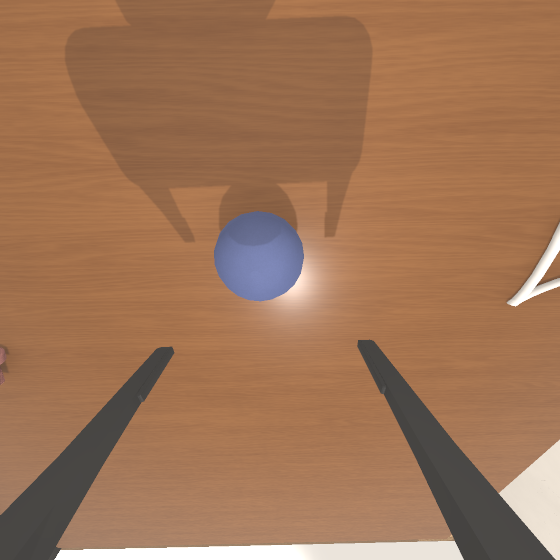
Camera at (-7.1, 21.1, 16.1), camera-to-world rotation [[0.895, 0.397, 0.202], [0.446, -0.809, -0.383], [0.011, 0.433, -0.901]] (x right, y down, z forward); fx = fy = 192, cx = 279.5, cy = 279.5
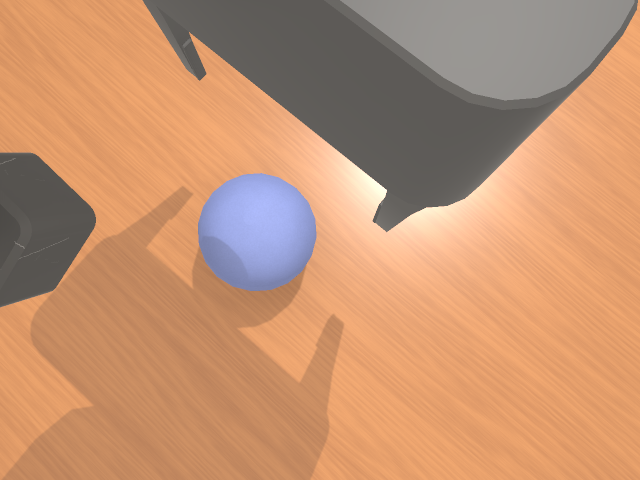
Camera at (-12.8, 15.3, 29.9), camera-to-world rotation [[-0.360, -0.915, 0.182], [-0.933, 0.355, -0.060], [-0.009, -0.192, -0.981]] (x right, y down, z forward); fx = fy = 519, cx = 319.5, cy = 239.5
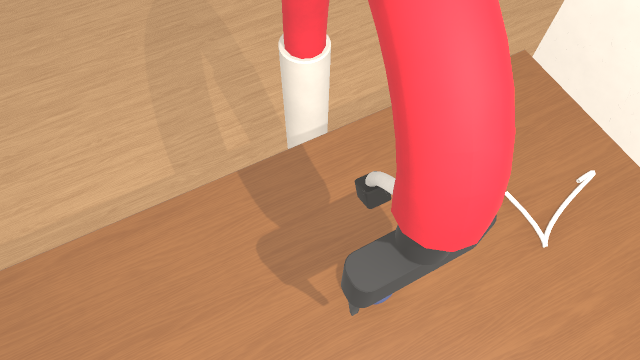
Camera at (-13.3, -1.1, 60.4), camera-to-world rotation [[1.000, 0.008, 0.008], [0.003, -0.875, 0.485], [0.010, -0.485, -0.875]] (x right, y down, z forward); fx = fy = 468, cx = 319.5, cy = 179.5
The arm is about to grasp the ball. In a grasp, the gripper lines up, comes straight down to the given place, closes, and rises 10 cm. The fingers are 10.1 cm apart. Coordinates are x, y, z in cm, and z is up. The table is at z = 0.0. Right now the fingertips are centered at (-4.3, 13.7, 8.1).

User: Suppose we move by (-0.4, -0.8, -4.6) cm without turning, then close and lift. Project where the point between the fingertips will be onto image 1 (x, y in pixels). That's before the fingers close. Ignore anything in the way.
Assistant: (259, 307)

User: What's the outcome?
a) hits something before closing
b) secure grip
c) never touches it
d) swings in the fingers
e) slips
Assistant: c
